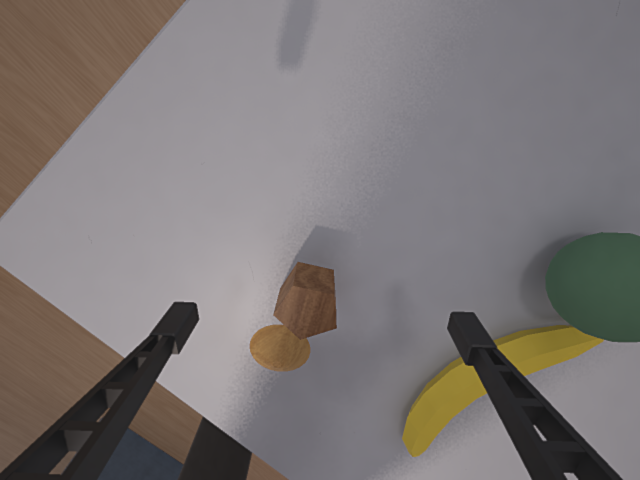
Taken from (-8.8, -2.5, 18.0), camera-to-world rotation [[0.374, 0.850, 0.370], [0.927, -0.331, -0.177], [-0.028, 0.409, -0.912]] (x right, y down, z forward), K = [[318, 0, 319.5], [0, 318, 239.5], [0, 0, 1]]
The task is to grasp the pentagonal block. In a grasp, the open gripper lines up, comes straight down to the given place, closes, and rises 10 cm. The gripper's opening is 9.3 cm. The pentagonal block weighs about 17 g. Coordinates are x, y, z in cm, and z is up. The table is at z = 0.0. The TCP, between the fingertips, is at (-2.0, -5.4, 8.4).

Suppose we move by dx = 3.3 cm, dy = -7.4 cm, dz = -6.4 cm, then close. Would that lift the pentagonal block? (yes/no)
no

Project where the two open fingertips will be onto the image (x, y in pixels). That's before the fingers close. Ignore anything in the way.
(163, 323) and (309, 328)

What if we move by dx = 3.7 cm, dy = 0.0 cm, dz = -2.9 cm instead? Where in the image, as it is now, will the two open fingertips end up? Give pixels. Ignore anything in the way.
(259, 332) and (444, 339)

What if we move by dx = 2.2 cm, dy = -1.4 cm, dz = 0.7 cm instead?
(188, 376) and (429, 385)
